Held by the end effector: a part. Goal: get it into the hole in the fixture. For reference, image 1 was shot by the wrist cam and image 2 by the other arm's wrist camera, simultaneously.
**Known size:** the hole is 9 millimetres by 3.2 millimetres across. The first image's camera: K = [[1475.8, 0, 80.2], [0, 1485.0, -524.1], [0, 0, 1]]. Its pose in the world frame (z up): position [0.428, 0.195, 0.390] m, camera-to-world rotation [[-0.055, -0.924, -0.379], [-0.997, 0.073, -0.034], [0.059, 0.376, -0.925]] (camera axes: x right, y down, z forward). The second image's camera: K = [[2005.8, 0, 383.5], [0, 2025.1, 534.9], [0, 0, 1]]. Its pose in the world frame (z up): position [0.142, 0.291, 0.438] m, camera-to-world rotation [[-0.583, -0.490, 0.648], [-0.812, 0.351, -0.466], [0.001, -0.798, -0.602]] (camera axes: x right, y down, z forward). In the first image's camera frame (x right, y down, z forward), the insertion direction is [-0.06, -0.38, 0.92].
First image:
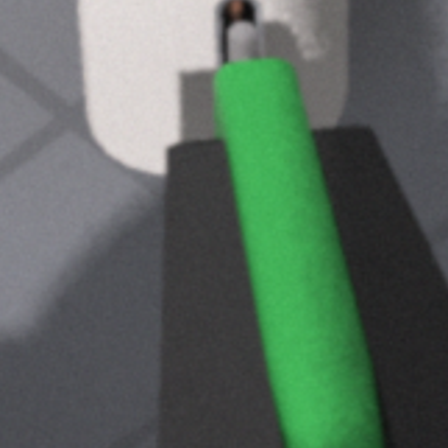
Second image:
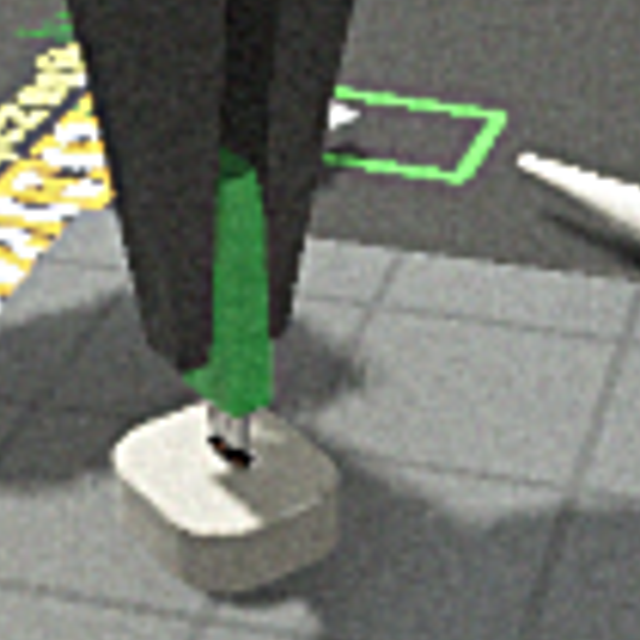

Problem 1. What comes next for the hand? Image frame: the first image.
It's lined up and straight, so guide it straight in.

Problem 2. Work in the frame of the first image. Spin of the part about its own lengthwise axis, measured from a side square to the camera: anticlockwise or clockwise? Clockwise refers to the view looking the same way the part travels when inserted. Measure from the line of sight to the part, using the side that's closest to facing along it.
Clockwise
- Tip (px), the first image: [242, 57]
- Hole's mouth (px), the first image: [239, 37]
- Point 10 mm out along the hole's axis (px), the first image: [257, 125]
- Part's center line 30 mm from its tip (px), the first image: [310, 377]
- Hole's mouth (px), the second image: [230, 450]
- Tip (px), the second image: [229, 435]
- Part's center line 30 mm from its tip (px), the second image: [216, 230]
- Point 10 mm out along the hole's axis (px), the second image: [227, 385]
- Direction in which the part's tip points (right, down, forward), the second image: [0.00, 0.80, 0.60]
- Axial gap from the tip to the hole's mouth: 2.4 mm
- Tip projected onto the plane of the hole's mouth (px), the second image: [230, 450]
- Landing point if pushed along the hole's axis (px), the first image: [237, 37]

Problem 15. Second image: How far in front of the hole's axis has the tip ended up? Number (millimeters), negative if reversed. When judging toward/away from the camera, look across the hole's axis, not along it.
0.1
